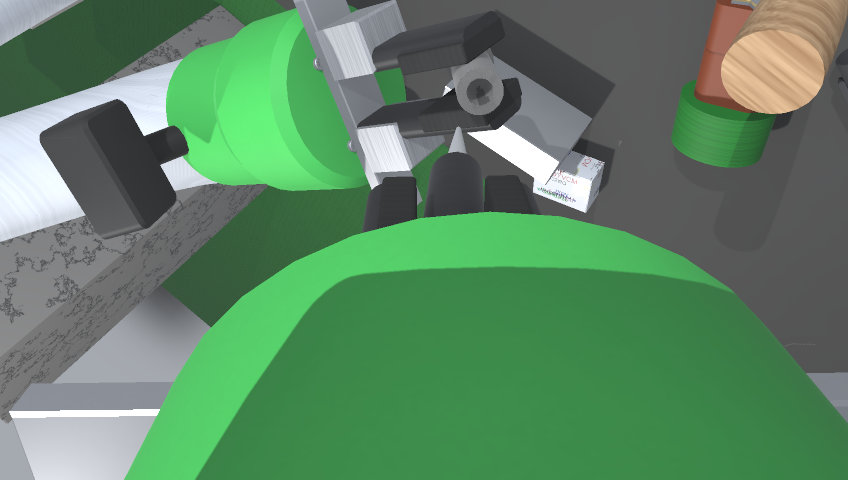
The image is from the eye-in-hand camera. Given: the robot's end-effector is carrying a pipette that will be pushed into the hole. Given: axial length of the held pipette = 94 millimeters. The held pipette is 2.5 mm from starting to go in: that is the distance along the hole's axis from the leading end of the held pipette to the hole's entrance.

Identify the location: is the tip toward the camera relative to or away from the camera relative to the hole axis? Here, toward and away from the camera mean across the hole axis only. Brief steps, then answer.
Tip at (458, 129), hole at (480, 92)
Gap along the axis ≈ 2.5 mm
Pushed straight in, it lands at (458, 126)
Its miss has a component of 27.2 px away from the camera
Scale that way ≈ 3.15 px/mm
Offset = 27.2 / 3.15 = 8.6 mm
So: away
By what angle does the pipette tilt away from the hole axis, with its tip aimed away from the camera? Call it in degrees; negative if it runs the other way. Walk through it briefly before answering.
Tip at (458, 129)
50 mm back along its center line: (455, 190)
If it were straight, that would be at (470, 190)
The difference has a component of 4.4 px toward the camera
At about 3.83 px/mm, that's 4.4 / 3.83 = 1.1 mm
Its rear end leans asin(1.1 / 50) = 1° that way, so its tip points away from the camera
So: 1
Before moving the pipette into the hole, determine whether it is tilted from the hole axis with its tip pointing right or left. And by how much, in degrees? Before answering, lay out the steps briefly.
Tip at (458, 129)
50 mm back along its center line: (455, 190)
If it were straight, that would be at (470, 190)
The difference has a component of 14.3 px left
At about 4.15 px/mm, that's 14.3 / 4.15 = 3.4 mm
Its rear end leans asin(3.4 / 50) = 4° that way, so its tip points right
So: right, 4 deg
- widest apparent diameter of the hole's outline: 28 px
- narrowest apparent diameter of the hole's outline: 26 px
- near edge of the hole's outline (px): (476, 78)
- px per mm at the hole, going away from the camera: 3.2
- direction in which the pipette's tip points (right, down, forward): [0.07, -0.44, 0.90]
